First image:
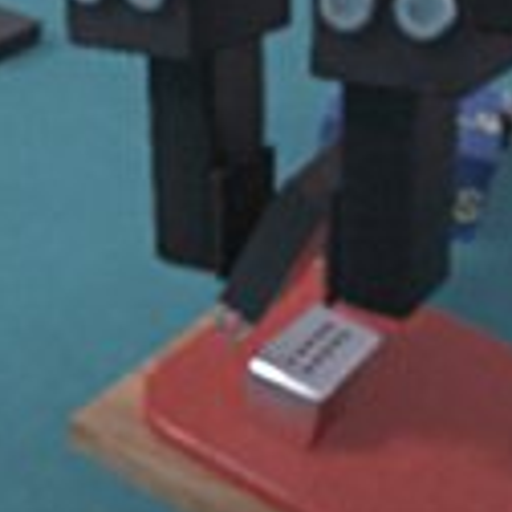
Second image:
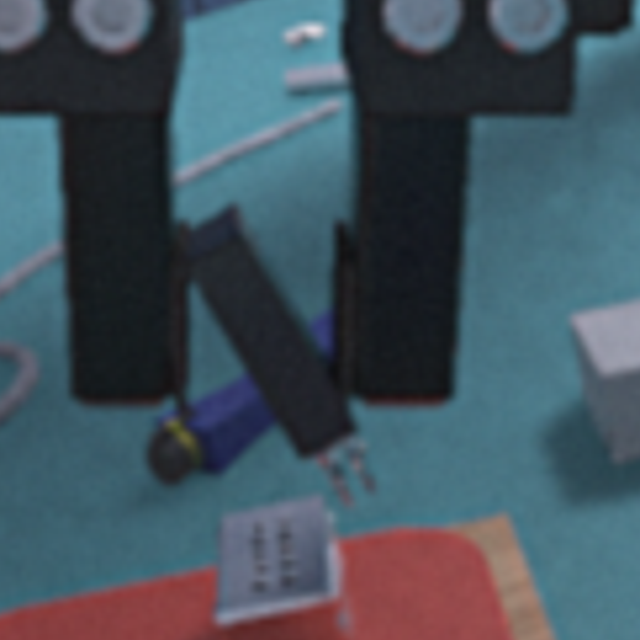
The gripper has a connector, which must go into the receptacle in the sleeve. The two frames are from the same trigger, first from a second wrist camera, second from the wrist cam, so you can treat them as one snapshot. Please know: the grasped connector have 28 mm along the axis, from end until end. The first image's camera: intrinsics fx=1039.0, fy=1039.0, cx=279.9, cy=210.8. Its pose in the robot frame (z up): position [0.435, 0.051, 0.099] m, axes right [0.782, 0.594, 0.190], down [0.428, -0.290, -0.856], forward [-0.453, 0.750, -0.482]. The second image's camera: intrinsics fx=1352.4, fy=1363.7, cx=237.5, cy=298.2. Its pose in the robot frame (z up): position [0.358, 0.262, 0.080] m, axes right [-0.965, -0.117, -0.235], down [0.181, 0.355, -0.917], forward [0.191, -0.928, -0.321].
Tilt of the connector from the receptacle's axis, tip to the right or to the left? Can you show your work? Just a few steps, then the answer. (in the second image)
Tip at (355, 474)
20 mm back along its center line: (251, 301)
If it were straight, that would be at (309, 281)
The difference has a component of 60.9 px to the left
At about 10.9 px/mm, that's 60.9 / 10.9 = 5.6 mm
Its rear end leans asin(5.6 / 20) = 16° that way, so its tip points to the right
Answer: Right

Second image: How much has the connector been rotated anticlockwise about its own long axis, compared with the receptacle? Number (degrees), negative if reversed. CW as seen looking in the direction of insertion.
+4

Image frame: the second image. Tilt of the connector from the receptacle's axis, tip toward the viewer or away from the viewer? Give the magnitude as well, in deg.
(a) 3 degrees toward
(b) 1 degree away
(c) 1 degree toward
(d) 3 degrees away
a

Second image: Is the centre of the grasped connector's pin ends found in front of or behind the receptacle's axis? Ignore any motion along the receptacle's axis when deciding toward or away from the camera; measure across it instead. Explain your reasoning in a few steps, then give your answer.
The second image: tip at (355, 474), receptacle at (273, 551)
The first image: tip at (242, 321), receptacle at (318, 346)
Let g be the gap along the axis, d the offset away from the second image's camera, and s the offset to the right in the second image
s ≈ 9.3 mm
In the second image it looks 4.9 mm out along the axis: 0.87 g + 0.49 d - 0.02 s = 4.9
In the first image it looks 0.6 mm out along the axis: 0.81 g - 0.56 d + 0.16 s = 0.6
Solving: g = 2.7 mm, d = 5.5 mm
Answer: Behind
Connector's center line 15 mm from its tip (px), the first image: (288, 243)
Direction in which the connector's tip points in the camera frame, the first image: [-0.40, 0.70, 0.59]
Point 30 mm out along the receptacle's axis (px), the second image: (193, 249)
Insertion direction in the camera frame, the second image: [0.24, 0.92, 0.32]
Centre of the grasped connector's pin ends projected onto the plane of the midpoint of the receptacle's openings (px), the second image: (361, 500)
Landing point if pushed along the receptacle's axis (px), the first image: (238, 338)

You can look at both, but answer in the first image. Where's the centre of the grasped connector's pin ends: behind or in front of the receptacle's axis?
In front

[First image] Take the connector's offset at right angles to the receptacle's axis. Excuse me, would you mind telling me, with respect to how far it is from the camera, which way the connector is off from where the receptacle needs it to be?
Too near the camera
